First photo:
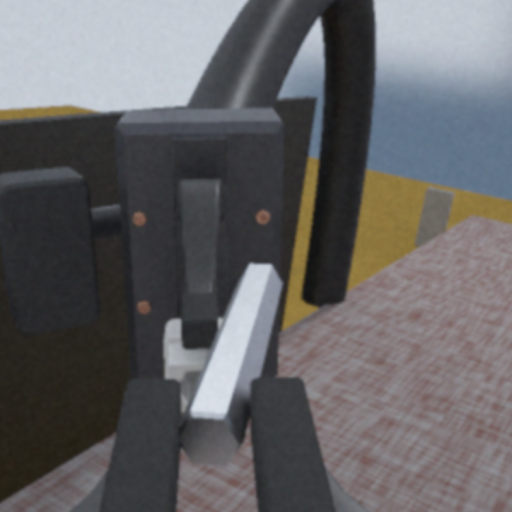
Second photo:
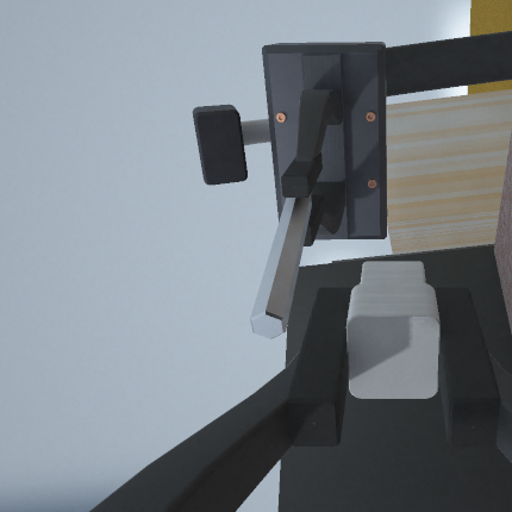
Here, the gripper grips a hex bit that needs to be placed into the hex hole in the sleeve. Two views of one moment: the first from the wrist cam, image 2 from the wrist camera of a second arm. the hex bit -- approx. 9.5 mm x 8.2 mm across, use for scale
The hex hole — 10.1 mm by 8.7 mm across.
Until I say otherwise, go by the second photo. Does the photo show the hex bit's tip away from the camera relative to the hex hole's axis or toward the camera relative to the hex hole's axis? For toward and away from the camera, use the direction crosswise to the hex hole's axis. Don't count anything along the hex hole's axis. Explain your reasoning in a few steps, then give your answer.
The second photo: tip at (267, 326), hex hole at (393, 291)
The first photo: tip at (260, 281), hex hole at (198, 388)
Let g be the gap along the axis, d the offset away from the second photo's camera, and s the offset to the right in the second photo
s ≈ -26.5 mm
In the second photo it looks -8.5 mm out along the axis: 0.49 g - 0.85 d - 0.22 s = -8.5
In the first photo it looks 13.3 mm across the axis (right is positive): 0.96 d + 0.28 s = 13.3
Solving: g = 8.2 mm, d = 21.6 mm
So: Away
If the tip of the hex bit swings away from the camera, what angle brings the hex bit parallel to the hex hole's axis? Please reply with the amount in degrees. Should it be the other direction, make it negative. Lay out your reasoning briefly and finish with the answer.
Tip at (267, 326)
50 mm back along its center line: (294, 221)
If it were straight, that would be at (301, 244)
The difference has a component of 22.6 px toward the camera
At about 2.72 px/mm, that's 22.6 / 2.72 = 8.3 mm
Its tail end leans asin(8.3 / 50) = 10° that way, so its tip points away from the camera
So: -10
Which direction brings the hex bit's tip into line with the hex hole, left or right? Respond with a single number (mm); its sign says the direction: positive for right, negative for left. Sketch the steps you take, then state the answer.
Tip at (267, 326), hex hole at (393, 291)
Gap along the axis ≈ 8.2 mm
Pushed straight in, it lands at (259, 346)
Its miss has a component of 117.8 px left
Scale that way ≈ 4.45 px/mm
Offset = 117.8 / 4.45 = 26.5 mm
So: 26.5
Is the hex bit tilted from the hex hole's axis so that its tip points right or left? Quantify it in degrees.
Right, 4°
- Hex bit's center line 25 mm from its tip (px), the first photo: (246, 325)
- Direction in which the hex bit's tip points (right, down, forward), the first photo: [0.17, -0.34, 0.93]
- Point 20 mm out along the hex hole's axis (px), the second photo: (393, 253)
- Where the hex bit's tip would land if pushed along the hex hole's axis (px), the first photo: (258, 268)
